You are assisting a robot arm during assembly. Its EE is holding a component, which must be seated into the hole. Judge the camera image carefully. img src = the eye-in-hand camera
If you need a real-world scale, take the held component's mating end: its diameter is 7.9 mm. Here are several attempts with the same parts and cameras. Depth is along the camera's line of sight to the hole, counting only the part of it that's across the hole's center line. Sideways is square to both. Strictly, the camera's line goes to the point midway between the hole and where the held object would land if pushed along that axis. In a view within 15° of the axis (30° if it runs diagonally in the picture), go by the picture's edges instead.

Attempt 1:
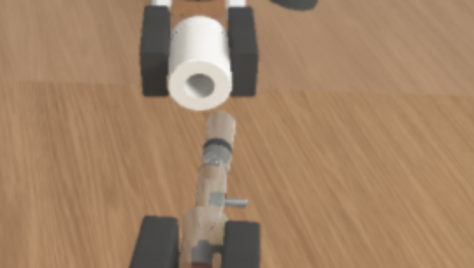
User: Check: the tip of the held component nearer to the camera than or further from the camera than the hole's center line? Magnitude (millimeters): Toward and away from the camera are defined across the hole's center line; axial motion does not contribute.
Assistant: Further, 4 mm

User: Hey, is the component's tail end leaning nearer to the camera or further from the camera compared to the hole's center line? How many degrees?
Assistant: Nearer, 0.4 deg

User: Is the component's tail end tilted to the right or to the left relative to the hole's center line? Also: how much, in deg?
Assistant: Left, 7.4 deg

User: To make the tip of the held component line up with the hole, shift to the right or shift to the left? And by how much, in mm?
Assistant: Left, 6 mm

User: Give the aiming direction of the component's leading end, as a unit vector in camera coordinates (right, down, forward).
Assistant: [0.08, -0.71, 0.70]

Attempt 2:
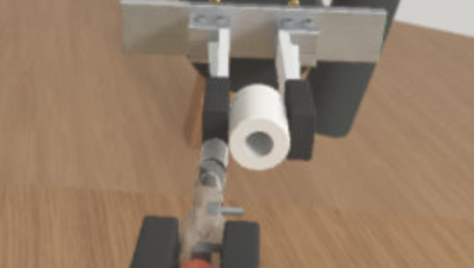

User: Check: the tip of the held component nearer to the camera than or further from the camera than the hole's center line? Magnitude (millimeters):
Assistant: Nearer, 1 mm

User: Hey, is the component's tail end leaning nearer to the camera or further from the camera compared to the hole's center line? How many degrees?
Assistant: Nearer, 0.1 deg

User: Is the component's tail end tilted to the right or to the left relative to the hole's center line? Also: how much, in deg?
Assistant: Left, 2.3 deg

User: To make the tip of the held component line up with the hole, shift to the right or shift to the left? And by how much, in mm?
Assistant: Right, 13 mm

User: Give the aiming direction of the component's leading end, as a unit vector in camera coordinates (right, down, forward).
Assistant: [0.05, -0.54, 0.84]

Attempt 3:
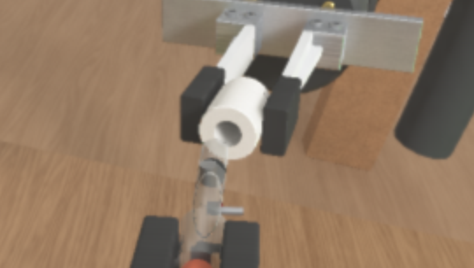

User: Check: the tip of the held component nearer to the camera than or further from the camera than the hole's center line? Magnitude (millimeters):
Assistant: Further, 1 mm

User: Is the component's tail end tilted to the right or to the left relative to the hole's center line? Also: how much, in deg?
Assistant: Right, 10.5 deg

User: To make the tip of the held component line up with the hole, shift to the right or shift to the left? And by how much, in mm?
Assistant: Right, 1 mm

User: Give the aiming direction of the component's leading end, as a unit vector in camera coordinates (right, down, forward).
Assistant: [0.05, -0.54, 0.84]

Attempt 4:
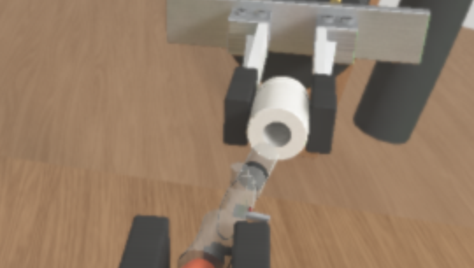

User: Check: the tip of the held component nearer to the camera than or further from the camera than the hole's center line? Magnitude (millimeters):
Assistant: Further, 1 mm

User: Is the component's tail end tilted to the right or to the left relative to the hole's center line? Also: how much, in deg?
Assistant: Left, 9.8 deg

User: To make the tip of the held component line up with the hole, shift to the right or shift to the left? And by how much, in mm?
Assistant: Right, 3 mm

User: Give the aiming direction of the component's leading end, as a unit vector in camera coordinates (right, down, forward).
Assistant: [0.30, -0.52, 0.80]

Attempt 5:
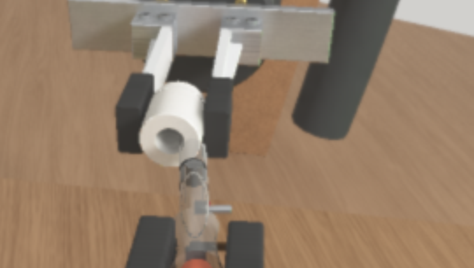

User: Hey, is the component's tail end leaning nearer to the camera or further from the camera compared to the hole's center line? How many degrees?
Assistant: Nearer, 1.8 deg

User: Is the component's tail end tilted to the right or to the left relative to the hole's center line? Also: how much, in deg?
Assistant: Right, 6.5 deg

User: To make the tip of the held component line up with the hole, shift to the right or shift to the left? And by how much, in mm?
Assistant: Left, 7 mm

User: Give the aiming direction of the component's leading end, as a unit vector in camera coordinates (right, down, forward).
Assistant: [-0.07, -0.54, 0.84]

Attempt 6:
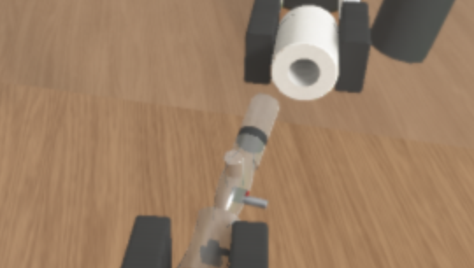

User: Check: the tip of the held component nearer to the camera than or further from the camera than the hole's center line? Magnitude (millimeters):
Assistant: Further, 5 mm

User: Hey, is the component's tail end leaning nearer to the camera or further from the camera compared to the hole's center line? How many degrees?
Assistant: Further, 16.6 deg

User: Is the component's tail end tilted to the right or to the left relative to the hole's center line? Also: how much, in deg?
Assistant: Left, 9.1 deg

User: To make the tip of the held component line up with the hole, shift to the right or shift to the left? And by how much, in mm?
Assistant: Right, 9 mm

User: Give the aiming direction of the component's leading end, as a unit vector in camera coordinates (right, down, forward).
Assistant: [0.30, -0.80, 0.52]

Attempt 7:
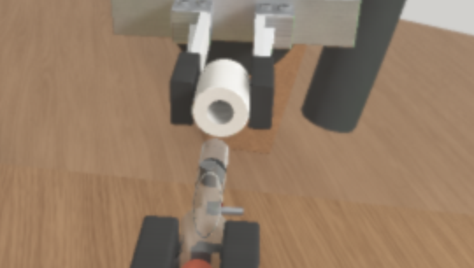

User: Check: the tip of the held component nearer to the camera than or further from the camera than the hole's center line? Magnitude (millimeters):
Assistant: 0 mm

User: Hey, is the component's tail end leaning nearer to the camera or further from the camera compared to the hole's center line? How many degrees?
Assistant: 0.0 deg

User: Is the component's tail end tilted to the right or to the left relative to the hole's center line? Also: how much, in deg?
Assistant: 0.0 deg

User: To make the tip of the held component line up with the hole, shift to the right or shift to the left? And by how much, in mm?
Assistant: 0 mm

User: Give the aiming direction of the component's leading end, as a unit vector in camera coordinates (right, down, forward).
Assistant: [0.05, -0.54, 0.84]

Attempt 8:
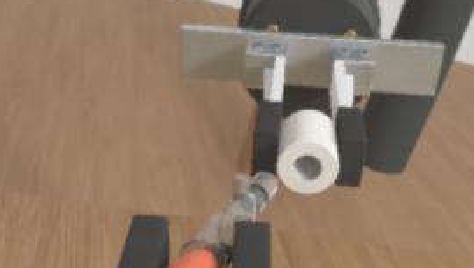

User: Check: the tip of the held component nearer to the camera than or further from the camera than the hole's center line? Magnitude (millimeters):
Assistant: Further, 3 mm

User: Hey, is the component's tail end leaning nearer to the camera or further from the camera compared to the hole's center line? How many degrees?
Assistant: Nearer, 9.5 deg

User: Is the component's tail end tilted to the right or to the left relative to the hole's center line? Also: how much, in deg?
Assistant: Left, 11.5 deg

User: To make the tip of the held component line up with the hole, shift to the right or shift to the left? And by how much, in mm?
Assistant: Right, 12 mm

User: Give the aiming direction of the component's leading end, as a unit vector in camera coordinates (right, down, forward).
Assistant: [0.30, -0.33, 0.90]
